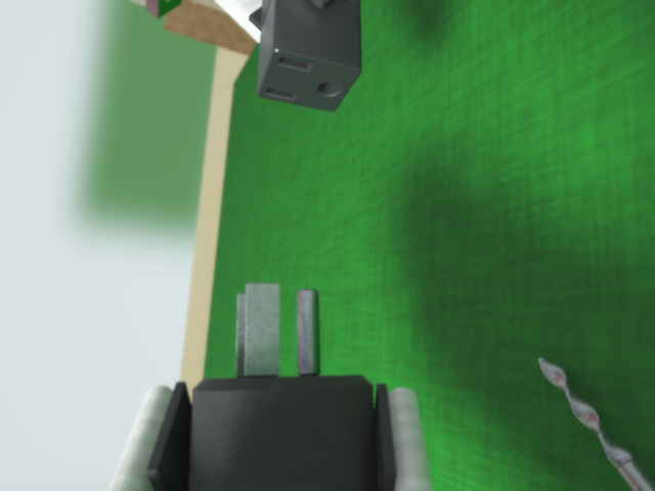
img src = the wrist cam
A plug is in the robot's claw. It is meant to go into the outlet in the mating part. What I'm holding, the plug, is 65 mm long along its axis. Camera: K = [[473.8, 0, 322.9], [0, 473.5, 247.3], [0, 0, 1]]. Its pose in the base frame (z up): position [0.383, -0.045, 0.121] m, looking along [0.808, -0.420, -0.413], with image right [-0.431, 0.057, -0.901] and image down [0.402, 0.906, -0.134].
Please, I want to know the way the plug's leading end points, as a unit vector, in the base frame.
[-0.17, -0.98, 0.04]
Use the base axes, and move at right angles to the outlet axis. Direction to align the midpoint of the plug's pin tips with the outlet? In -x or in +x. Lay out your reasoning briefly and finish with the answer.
Move right ≈ 4.7 mm, along [-0.37, 0.06, -0.93]
Move away from the camera ≈ 3.6 mm, along [0.92, -0.15, -0.37]
x: 4.7 × -0.37 + 3.6 × 0.92 = 1.6 mm
=> +x
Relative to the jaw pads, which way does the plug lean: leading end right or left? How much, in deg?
2° left
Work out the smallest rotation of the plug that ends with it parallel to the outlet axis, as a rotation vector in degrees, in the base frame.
[2, 0, 1]
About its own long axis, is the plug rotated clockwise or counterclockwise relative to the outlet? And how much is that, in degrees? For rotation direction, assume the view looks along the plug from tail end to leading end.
2° counterclockwise
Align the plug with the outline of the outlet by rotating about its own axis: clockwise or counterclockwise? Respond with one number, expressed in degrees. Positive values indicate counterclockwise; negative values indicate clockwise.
-2
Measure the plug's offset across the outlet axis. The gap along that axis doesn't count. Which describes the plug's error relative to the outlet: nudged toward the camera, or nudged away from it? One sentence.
It's nudged toward the camera.
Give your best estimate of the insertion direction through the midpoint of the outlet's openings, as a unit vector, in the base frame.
[-0.16, -0.99, 0.01]
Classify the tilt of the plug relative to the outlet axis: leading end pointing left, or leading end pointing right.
Left
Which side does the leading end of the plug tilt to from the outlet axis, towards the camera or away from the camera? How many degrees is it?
1° towards
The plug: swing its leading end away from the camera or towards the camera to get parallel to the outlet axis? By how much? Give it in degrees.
1° away
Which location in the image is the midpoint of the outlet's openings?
[307, 84]
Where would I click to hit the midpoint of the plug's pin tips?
[281, 289]
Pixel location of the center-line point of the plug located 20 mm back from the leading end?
[281, 387]
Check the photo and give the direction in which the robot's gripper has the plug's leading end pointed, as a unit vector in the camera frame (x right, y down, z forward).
[-0.02, -0.97, 0.26]
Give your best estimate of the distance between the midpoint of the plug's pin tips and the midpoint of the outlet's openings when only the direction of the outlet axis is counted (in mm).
53.4
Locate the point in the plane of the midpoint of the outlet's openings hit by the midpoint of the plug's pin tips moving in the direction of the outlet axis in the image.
[288, 74]
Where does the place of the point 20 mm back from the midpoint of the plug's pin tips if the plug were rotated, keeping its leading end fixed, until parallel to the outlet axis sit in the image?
[278, 387]
